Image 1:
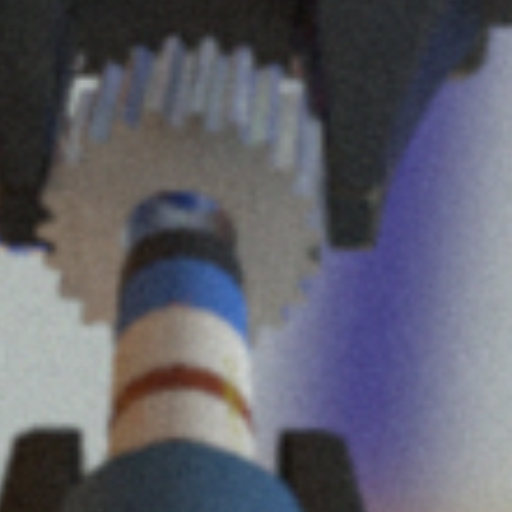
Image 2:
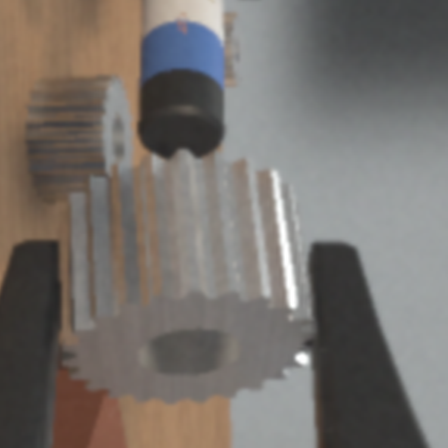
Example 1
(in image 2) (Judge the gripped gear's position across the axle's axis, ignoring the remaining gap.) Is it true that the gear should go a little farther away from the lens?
Yes
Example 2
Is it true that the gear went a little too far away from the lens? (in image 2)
No
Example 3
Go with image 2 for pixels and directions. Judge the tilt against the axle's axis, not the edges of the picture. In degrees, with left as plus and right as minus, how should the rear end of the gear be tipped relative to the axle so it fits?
+5°
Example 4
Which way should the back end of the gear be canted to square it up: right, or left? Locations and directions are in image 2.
It should be canted left.
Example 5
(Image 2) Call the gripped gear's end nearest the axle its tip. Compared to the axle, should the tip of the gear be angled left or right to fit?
Right.
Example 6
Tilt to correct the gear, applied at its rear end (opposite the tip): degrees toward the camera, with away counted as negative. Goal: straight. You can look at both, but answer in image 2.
2°
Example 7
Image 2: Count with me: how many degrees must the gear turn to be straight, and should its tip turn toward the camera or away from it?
2 degrees, away from the camera.
